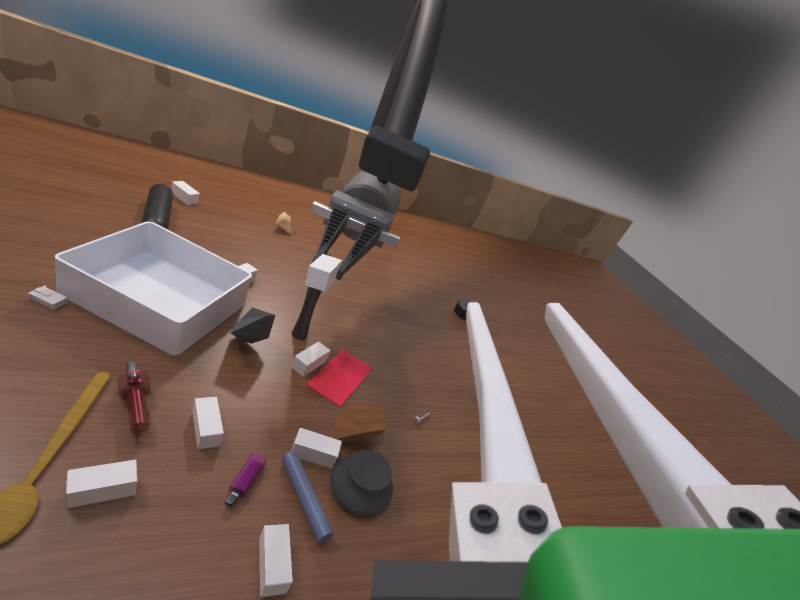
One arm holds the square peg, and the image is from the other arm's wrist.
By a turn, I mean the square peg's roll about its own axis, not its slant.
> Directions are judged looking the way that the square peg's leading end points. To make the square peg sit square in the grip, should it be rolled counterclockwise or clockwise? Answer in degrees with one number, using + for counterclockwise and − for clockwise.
6
